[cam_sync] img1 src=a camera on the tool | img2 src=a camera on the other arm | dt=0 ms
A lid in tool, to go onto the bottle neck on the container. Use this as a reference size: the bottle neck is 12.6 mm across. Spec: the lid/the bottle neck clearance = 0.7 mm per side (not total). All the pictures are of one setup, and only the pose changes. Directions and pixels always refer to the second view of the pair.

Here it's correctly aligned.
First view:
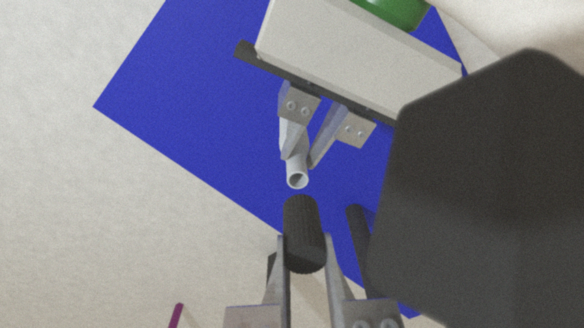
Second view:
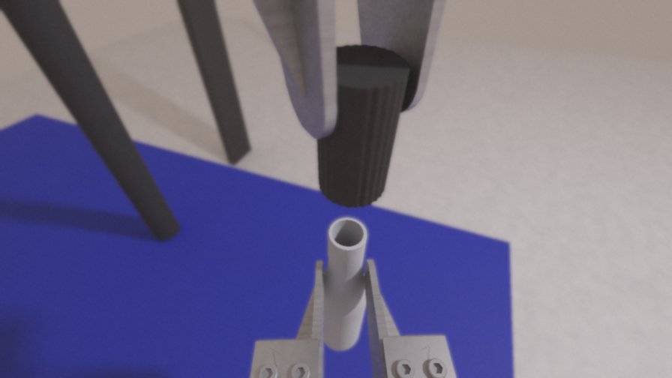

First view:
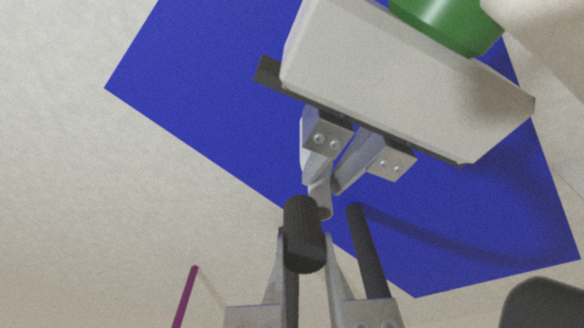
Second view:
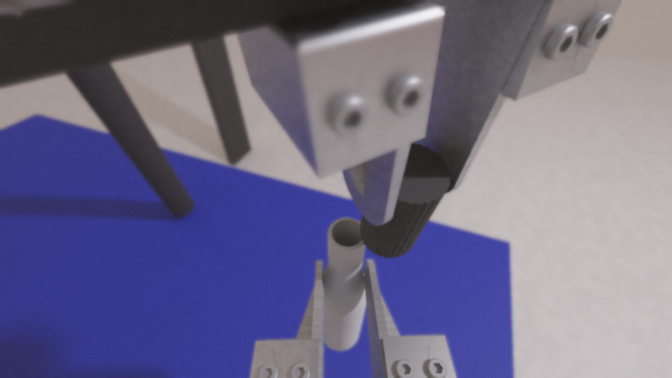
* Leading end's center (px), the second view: (387, 231)
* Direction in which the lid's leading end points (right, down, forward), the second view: [-0.03, 0.56, 0.83]
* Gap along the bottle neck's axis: 2.2 mm
